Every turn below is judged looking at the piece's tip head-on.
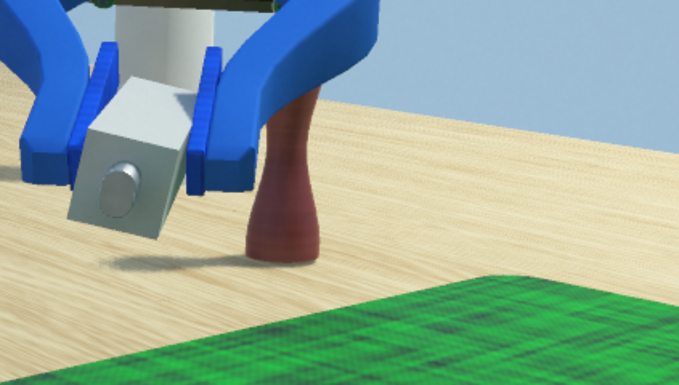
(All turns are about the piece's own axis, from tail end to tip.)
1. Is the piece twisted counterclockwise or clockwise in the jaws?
clockwise
